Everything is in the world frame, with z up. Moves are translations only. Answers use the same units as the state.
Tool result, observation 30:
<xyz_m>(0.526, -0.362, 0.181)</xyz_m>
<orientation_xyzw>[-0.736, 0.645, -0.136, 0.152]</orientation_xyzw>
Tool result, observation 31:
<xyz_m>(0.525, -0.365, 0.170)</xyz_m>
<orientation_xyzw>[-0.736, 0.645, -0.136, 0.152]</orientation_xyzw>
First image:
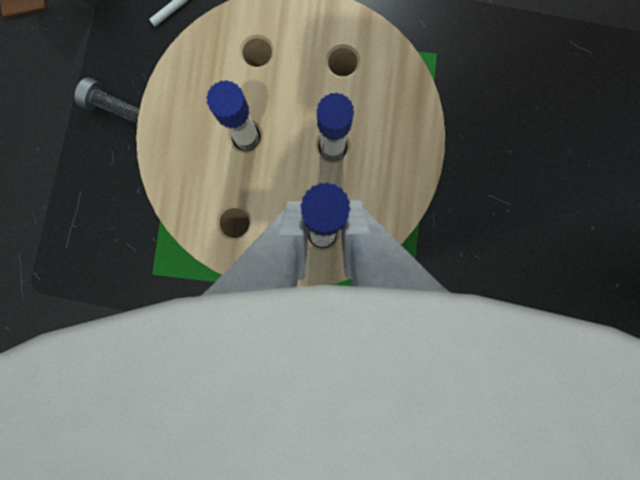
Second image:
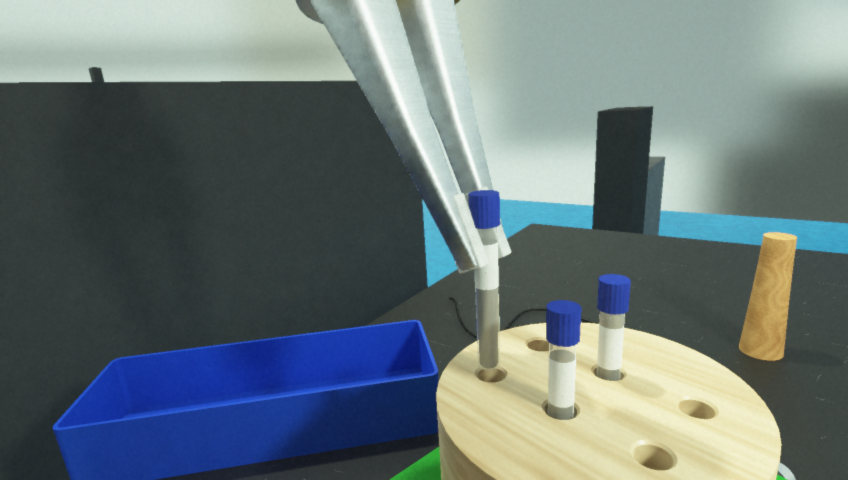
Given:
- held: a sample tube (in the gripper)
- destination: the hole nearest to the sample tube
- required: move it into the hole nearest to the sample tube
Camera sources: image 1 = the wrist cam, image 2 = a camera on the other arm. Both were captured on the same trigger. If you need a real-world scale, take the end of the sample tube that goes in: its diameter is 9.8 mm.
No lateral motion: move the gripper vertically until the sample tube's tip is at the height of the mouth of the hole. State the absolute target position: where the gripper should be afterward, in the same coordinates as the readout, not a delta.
(0.525, -0.365, 0.166)
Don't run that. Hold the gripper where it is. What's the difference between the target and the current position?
(0.000, 0.000, 0.000)
